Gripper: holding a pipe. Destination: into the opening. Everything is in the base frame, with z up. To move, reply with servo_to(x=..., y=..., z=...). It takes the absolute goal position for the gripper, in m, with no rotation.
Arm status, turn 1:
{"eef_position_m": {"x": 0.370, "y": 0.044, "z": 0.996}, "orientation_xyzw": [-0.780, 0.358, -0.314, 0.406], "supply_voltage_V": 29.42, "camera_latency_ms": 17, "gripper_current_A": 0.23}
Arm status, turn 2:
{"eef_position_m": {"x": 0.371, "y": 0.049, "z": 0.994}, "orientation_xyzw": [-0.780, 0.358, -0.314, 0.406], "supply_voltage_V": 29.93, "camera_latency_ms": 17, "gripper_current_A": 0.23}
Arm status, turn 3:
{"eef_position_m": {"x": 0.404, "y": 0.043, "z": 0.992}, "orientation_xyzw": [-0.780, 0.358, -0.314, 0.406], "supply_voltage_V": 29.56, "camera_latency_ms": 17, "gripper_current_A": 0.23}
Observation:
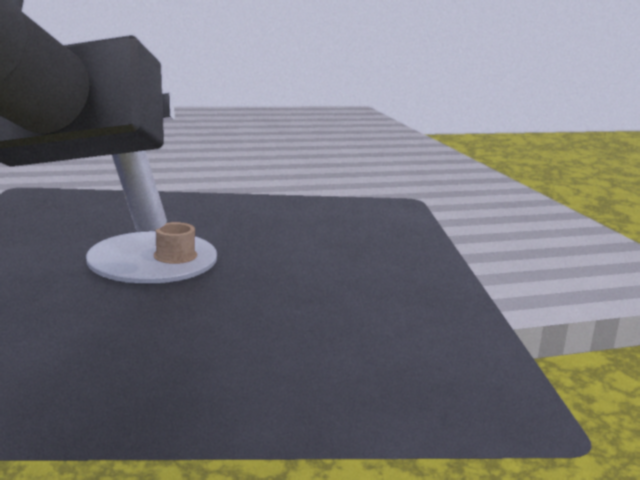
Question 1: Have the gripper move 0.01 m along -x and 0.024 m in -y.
servo_to(x=0.394, y=0.019, z=0.992)

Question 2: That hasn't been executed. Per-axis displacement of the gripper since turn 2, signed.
{"x": 0.033, "y": -0.006, "z": -0.002}
